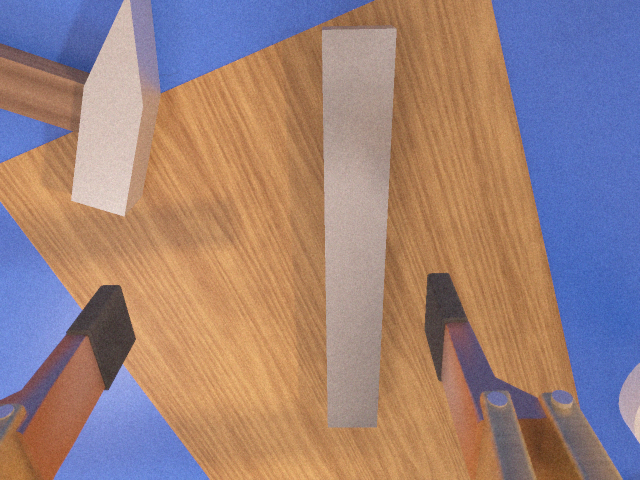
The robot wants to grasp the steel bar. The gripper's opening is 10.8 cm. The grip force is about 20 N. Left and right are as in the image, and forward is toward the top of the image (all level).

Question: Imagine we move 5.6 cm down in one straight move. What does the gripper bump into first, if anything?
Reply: Nothing
